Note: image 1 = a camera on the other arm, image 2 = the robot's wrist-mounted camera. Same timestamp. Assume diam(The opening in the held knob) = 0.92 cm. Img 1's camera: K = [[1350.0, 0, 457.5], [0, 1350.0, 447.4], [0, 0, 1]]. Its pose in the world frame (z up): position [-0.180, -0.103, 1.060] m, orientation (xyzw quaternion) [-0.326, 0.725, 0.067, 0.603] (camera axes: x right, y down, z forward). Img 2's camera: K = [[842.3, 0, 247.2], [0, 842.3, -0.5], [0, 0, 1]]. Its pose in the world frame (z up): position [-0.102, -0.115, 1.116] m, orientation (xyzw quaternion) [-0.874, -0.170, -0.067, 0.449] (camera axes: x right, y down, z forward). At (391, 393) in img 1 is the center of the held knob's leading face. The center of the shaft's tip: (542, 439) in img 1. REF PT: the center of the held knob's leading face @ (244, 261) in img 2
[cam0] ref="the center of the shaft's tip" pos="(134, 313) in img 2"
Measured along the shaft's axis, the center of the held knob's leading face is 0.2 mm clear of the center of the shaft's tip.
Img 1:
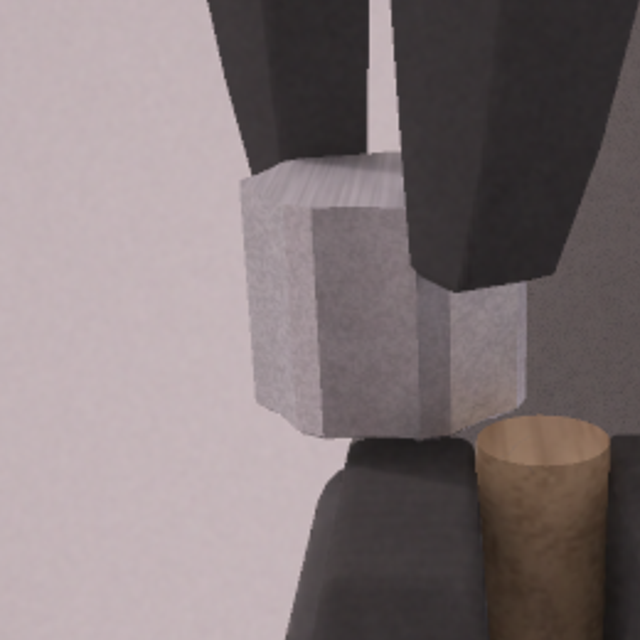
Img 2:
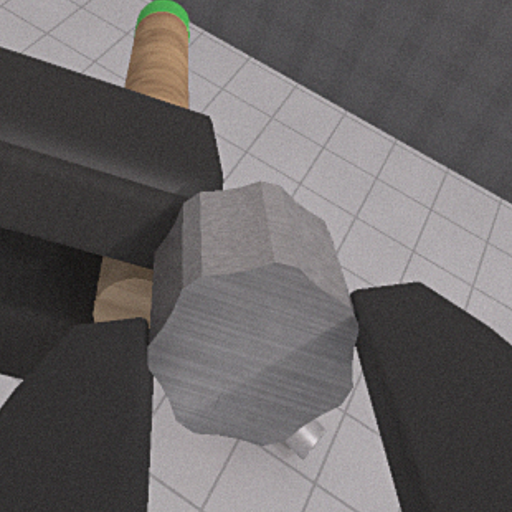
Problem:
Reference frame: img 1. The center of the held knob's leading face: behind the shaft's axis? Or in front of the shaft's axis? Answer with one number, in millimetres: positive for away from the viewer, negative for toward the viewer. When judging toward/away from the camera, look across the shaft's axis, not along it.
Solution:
8.8
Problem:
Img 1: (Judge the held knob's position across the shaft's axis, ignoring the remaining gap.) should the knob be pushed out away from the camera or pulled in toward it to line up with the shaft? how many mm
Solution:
pulled in toward the camera, 8.8 mm
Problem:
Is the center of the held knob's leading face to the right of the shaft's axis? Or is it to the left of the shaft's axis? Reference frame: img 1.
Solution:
Left
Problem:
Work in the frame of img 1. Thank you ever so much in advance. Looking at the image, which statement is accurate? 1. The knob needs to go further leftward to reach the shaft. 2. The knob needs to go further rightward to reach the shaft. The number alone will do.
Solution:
2
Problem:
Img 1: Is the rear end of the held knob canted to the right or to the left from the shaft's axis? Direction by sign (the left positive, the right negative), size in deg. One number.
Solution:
0
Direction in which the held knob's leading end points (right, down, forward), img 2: [-0.07, -0.26, 0.96]
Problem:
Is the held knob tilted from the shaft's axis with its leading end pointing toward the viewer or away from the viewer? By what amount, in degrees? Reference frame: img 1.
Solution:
0°
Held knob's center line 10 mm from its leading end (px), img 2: (251, 318)
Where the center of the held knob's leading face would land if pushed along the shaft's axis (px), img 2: (244, 260)
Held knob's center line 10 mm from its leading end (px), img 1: (387, 259)
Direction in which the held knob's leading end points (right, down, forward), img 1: [0.01, 0.92, 0.39]
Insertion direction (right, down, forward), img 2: [-0.07, -0.26, 0.96]
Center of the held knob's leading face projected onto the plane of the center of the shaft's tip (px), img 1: (392, 395)
